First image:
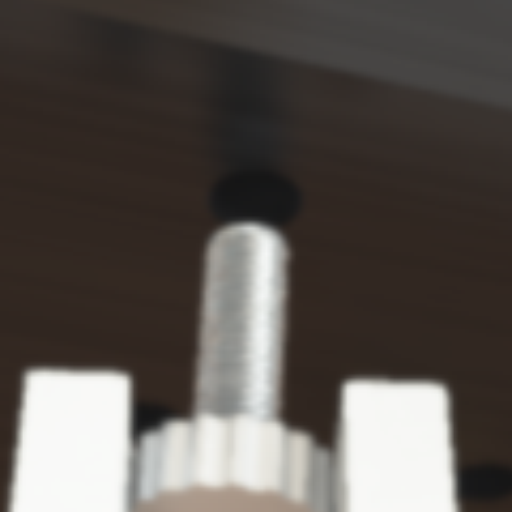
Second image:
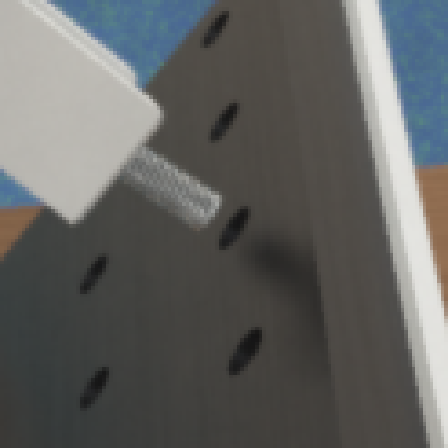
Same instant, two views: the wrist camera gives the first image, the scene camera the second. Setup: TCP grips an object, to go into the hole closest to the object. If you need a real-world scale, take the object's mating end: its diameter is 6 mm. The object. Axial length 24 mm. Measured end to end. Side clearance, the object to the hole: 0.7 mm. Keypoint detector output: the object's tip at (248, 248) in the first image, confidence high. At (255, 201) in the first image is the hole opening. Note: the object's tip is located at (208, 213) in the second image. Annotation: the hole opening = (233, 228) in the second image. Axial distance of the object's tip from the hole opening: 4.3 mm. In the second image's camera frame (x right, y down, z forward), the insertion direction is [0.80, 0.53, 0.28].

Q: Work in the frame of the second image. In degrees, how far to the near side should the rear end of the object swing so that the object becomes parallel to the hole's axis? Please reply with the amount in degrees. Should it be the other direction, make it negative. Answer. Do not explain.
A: 2

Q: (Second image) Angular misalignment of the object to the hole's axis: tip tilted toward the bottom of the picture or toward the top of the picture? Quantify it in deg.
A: 0 degrees

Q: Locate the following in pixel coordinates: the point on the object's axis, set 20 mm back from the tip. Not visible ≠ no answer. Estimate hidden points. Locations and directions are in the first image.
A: (232, 480)

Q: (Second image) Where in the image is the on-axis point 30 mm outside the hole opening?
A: (67, 116)

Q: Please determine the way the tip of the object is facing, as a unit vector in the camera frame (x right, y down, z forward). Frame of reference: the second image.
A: [0.81, 0.54, 0.24]

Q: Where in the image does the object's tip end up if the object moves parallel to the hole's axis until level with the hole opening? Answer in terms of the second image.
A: (232, 229)

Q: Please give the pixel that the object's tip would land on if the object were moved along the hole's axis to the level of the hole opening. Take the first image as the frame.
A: (248, 203)

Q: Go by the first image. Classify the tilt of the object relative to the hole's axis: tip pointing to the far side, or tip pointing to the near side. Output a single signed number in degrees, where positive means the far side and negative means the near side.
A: 0

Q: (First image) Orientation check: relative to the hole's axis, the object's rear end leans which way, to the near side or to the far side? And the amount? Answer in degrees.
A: 0 degrees

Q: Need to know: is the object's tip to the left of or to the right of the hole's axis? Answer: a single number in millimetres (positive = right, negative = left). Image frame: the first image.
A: -1
